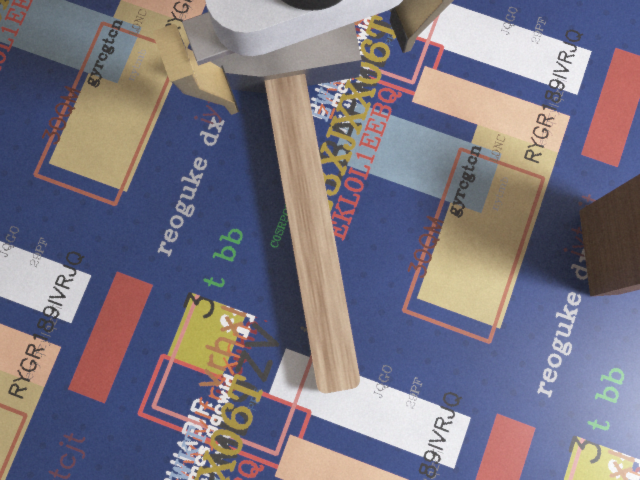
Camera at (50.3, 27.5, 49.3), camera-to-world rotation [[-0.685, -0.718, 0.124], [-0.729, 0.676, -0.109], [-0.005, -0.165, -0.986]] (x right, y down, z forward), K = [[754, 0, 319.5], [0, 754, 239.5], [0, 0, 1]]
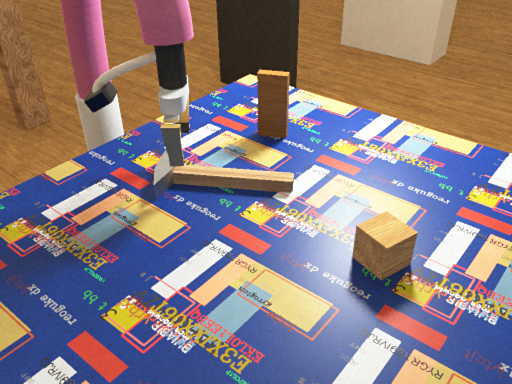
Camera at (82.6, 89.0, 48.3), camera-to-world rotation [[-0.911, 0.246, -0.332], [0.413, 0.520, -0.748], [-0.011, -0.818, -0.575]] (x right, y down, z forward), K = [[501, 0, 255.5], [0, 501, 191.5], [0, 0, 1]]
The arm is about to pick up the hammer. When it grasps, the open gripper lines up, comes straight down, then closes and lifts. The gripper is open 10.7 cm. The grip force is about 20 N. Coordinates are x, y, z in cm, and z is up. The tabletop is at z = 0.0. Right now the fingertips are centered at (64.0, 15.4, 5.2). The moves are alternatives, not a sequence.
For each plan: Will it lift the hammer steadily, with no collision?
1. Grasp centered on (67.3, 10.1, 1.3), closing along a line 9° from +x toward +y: No.
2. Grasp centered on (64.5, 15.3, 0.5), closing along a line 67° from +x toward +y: Yes.
